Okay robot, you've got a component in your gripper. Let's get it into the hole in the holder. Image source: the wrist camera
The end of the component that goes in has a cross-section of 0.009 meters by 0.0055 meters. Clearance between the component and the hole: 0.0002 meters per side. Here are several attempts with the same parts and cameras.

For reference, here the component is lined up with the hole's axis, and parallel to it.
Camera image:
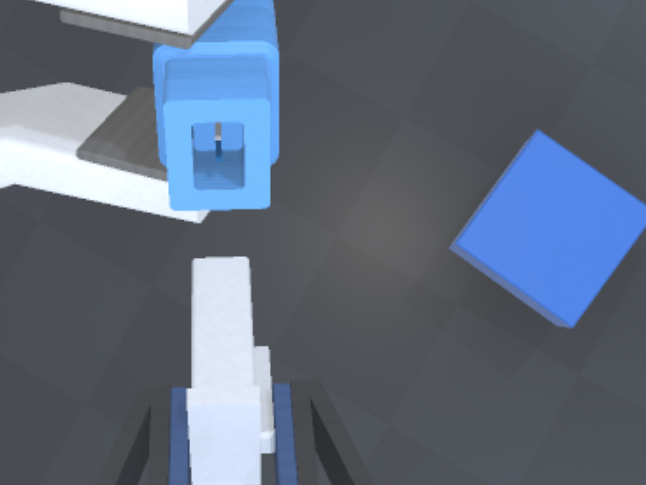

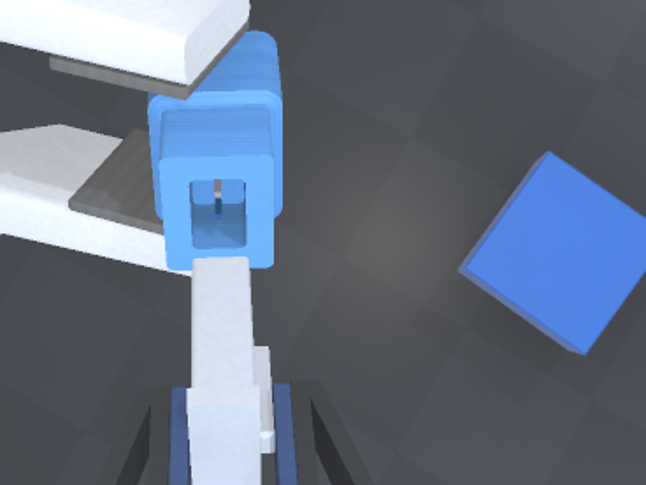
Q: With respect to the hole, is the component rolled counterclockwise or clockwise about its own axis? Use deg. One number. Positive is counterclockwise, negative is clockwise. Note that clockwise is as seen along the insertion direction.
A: 0
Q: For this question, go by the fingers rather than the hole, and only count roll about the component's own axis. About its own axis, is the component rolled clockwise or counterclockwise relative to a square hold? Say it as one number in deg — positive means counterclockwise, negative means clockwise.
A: 0
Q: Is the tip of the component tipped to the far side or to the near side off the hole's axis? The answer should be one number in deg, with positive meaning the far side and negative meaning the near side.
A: 0
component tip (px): [221, 290]
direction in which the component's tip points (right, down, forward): [-0.06, -0.61, 0.79]

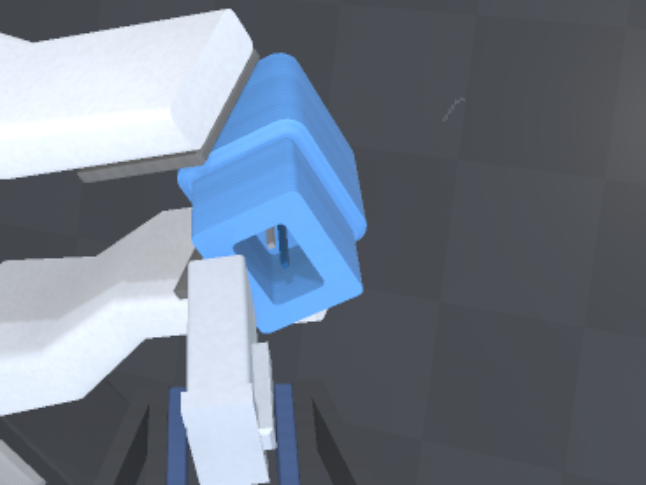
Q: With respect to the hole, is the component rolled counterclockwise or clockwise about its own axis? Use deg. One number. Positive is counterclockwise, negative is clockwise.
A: -21
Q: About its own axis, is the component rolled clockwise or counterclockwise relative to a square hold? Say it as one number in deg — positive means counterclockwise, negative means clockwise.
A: 7
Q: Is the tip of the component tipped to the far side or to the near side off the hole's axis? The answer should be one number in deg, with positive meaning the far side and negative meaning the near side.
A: 0
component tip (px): [222, 290]
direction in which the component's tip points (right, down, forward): [-0.06, -0.61, 0.79]

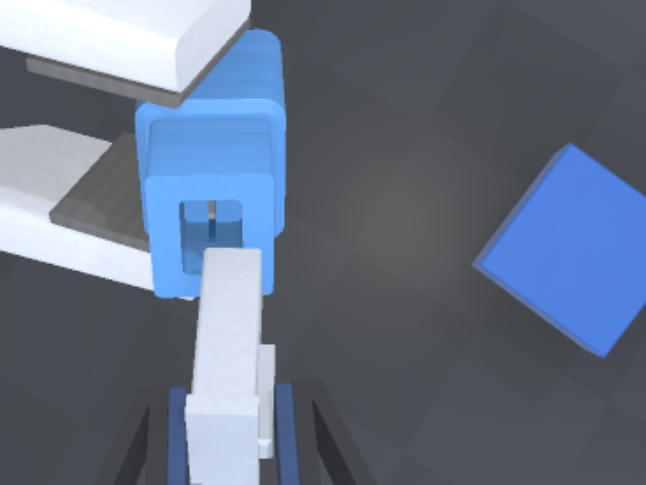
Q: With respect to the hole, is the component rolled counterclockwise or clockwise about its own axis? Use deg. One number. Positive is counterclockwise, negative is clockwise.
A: 0
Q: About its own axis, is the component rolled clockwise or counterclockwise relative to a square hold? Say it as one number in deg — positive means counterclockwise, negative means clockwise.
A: 0
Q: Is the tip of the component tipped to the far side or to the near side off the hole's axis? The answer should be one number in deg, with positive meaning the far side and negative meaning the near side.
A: -5
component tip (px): [233, 277]
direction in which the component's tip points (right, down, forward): [0.01, -0.70, 0.72]

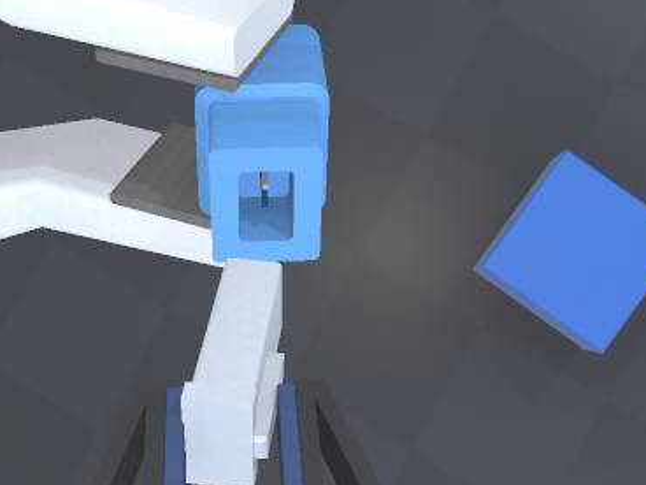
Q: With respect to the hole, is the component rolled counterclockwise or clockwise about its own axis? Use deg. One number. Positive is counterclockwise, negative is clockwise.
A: 0
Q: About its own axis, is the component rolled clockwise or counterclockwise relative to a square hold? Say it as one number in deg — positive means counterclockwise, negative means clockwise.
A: 0
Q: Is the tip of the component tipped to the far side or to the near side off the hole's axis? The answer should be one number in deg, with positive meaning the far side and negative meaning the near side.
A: 2
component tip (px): [254, 293]
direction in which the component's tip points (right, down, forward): [0.13, -0.59, 0.80]

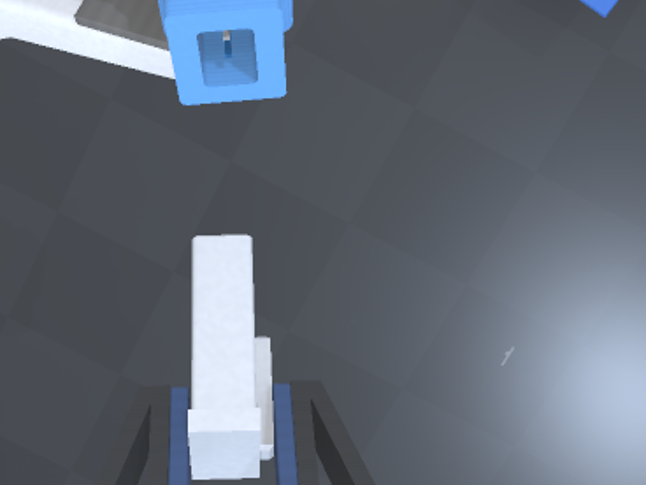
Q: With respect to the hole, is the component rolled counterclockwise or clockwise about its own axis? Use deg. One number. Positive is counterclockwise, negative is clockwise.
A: -4
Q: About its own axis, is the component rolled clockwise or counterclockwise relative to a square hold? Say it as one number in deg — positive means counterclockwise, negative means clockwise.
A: 0
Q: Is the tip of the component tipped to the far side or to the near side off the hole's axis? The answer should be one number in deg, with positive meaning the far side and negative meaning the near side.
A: 4
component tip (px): [222, 259]
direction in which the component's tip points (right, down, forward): [-0.04, -0.82, 0.57]
